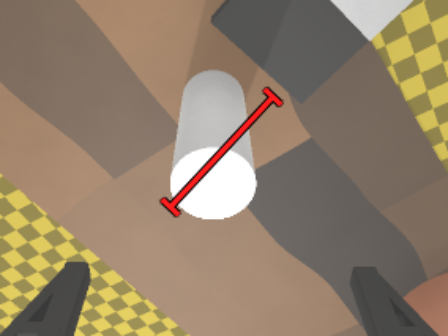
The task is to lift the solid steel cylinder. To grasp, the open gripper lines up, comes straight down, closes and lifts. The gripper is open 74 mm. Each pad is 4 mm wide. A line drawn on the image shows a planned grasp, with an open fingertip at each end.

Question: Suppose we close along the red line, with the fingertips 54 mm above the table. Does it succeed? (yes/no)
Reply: yes
